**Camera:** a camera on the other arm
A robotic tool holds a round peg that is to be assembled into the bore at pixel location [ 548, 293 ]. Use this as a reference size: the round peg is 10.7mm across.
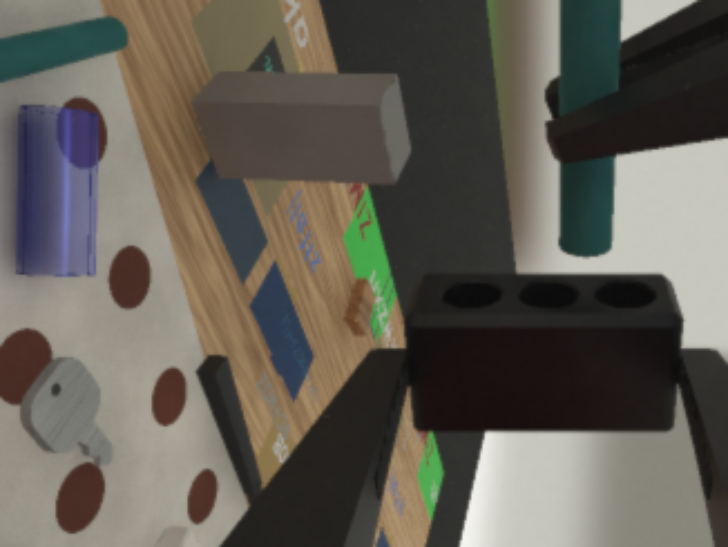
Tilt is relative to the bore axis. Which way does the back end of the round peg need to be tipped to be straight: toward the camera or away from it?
The back end needs to be tipped away from the camera.

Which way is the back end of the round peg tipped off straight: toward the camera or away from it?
The back end is tipped toward the camera.

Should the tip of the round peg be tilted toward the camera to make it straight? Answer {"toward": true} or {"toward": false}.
{"toward": true}

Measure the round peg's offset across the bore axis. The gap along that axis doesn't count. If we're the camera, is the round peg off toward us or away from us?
away from us

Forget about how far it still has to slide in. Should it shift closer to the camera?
Yes

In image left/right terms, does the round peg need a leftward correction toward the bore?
Yes

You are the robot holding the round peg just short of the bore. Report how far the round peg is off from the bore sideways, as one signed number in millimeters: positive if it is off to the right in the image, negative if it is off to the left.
+7.3 mm
